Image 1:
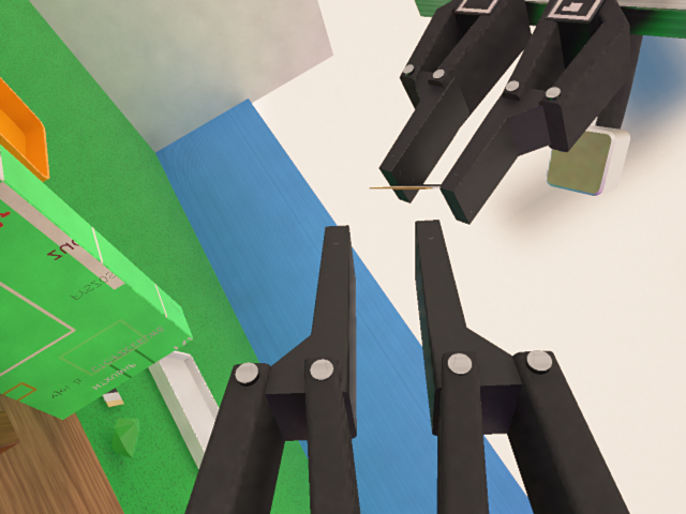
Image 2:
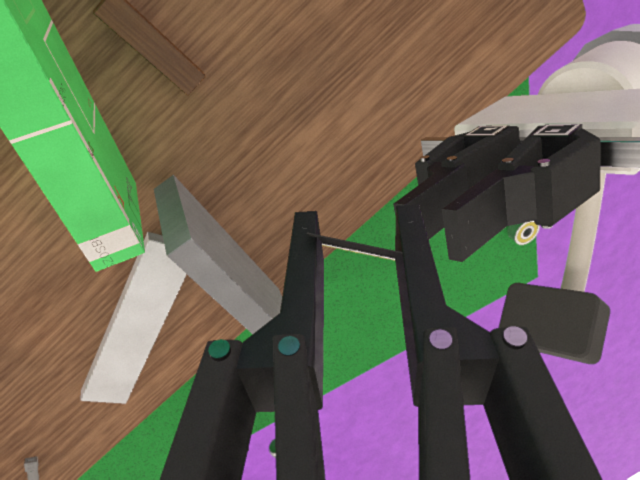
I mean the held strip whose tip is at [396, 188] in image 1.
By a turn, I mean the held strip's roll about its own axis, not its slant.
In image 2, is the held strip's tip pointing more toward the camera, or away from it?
Away

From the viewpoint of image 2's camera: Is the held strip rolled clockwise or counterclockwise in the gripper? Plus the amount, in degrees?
Clockwise, 15°
